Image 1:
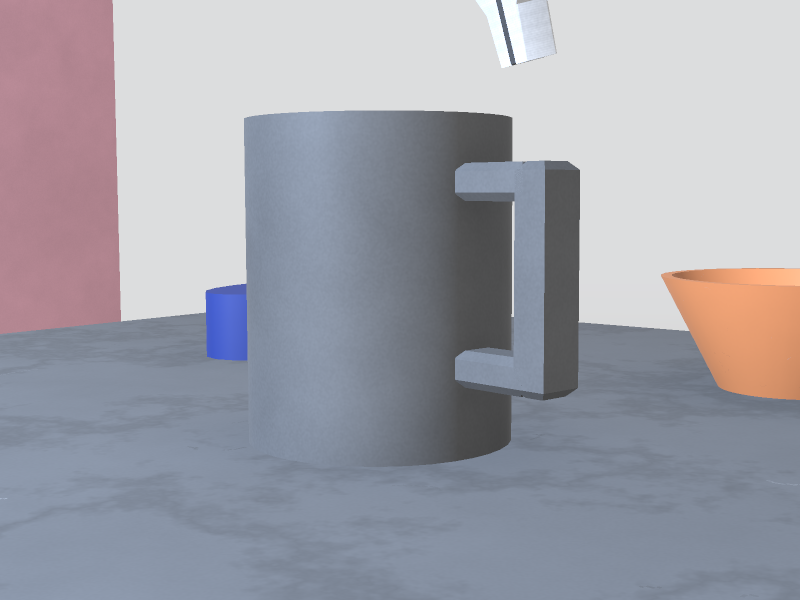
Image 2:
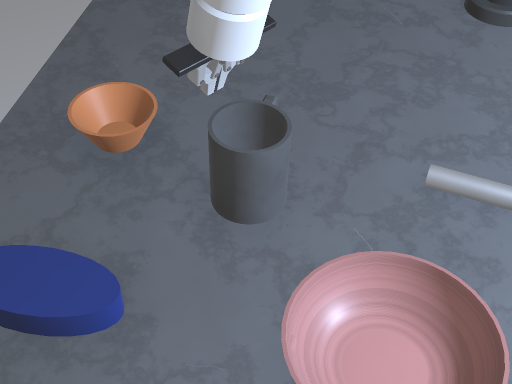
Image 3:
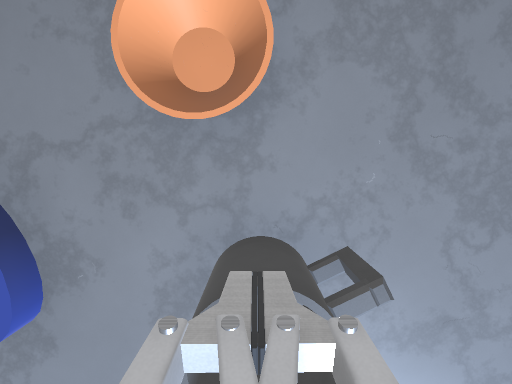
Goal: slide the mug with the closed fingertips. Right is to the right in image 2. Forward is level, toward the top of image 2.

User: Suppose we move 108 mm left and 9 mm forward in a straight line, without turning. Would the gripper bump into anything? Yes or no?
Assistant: No
